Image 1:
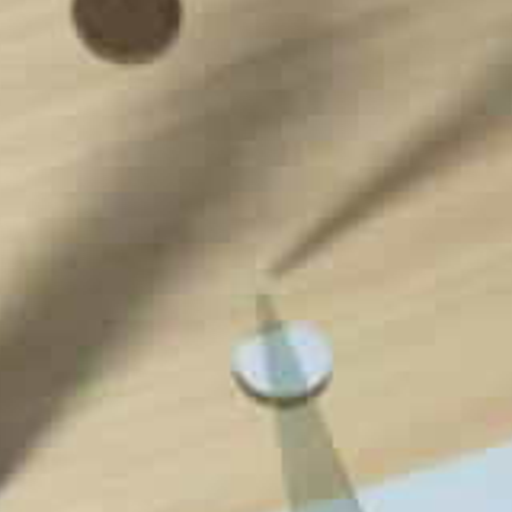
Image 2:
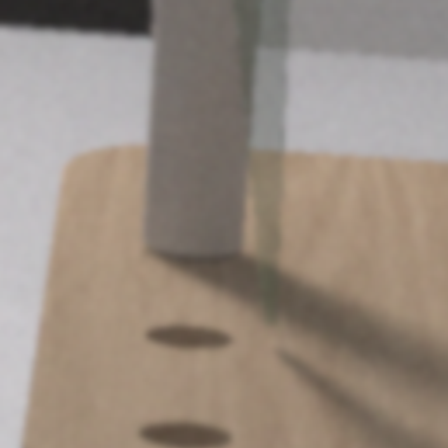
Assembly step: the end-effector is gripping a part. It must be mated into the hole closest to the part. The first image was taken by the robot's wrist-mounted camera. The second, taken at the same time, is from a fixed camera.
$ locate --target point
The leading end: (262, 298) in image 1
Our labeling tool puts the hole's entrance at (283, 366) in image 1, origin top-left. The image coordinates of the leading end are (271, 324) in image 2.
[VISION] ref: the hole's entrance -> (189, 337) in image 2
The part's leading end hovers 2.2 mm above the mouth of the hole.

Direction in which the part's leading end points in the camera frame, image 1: [-0.19, -0.60, 0.78]
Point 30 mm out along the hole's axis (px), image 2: (207, 38)
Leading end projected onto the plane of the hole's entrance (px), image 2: (269, 345)
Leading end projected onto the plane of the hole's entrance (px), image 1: (262, 286)
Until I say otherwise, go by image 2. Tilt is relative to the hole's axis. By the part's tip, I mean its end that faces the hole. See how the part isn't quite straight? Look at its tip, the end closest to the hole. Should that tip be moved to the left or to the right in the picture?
Left
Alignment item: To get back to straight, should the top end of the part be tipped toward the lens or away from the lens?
The top end should be tipped 8° away from the lens.
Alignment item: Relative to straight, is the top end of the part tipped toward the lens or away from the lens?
The top end is tipped 8° toward the lens.
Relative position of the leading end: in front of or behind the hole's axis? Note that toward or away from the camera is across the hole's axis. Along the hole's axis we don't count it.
In front
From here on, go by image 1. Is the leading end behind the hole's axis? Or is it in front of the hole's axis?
In front
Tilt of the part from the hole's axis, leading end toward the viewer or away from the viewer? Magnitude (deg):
2° toward
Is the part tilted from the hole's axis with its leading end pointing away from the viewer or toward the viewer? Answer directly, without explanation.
Toward
